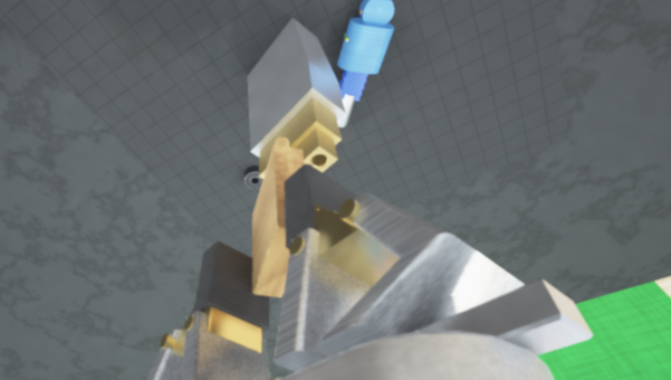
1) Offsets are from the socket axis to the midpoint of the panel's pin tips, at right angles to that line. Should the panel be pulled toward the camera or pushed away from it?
pushed
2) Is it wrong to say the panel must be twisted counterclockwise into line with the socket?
Yes
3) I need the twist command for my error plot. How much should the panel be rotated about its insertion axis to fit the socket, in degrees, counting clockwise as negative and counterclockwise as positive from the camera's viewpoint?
-26°
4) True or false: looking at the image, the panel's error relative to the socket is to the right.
False
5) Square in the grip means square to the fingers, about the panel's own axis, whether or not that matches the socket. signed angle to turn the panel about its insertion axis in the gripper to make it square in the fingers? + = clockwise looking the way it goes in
+26°
